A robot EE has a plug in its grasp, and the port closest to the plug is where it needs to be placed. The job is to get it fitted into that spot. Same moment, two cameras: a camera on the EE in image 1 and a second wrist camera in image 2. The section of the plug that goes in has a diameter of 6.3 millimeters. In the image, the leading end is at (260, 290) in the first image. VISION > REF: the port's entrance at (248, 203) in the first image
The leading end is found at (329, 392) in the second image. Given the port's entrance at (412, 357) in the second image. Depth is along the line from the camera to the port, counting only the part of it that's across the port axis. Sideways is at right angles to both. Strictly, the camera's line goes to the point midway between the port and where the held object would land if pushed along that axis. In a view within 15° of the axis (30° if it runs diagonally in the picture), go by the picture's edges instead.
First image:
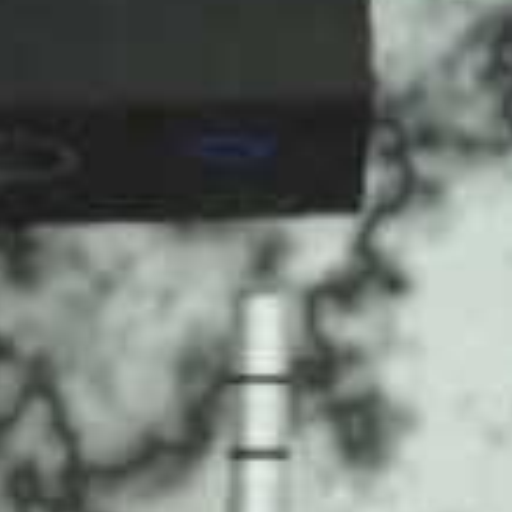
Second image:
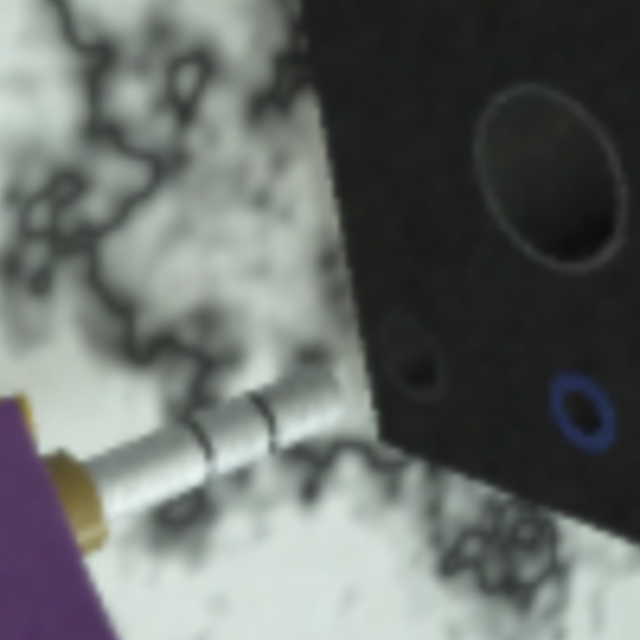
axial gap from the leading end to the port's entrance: 0.0089 m
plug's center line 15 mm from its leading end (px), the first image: (258, 434)
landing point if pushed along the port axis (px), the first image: (258, 208)

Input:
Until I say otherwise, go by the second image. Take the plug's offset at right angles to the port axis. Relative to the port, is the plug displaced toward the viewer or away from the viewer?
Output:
Away from the viewer

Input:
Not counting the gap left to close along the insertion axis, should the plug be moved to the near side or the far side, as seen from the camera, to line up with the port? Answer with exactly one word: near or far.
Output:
near

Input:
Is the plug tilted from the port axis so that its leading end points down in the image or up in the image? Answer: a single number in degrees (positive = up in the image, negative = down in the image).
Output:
-2.0
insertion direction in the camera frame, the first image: [-0.04, -0.98, 0.19]
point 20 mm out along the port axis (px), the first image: (252, 395)
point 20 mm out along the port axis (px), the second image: (255, 432)
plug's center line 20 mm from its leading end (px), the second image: (166, 462)
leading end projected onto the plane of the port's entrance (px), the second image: (397, 360)
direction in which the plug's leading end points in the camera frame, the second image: [0.86, -0.28, 0.42]
